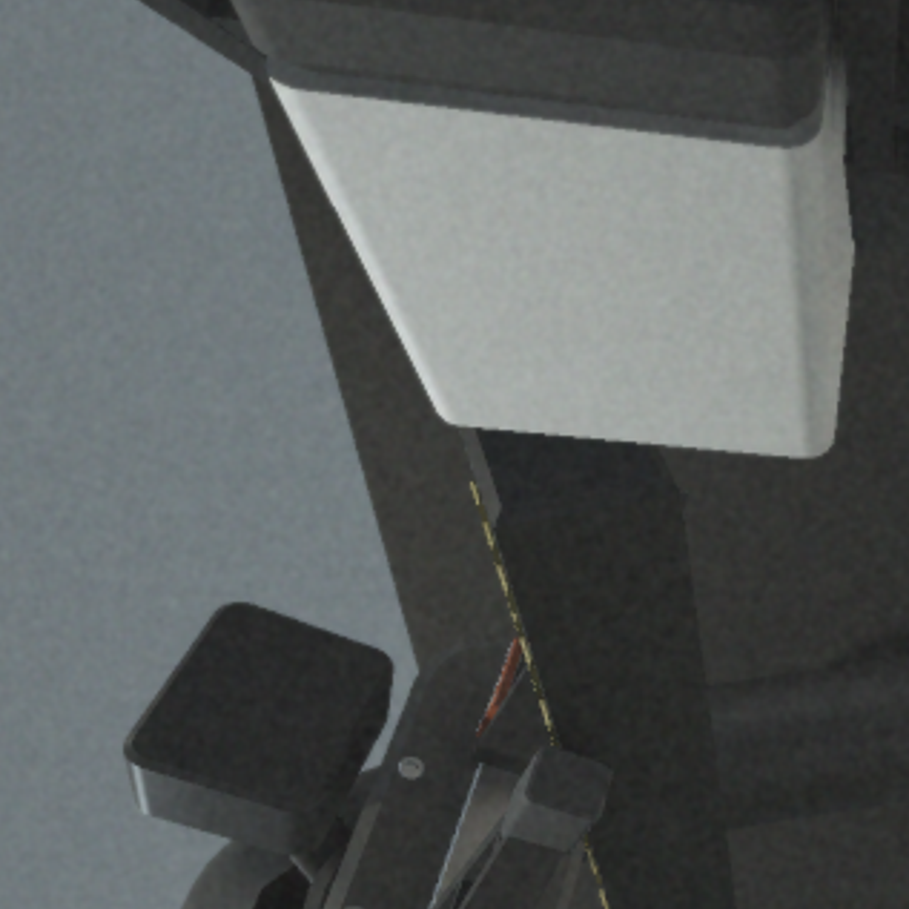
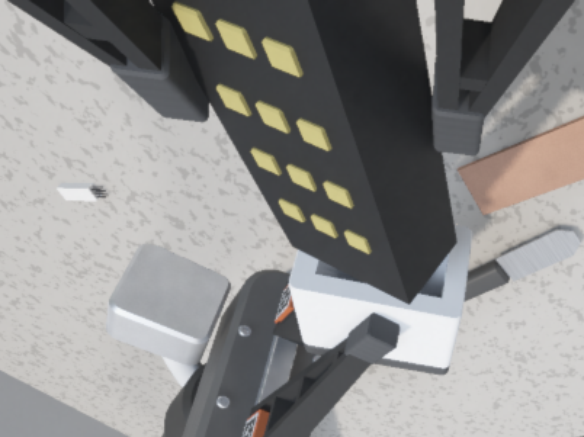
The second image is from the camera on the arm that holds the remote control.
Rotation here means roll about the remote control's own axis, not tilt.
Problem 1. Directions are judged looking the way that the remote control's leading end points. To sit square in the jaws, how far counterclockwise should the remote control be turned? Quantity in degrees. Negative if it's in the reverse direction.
+29.4
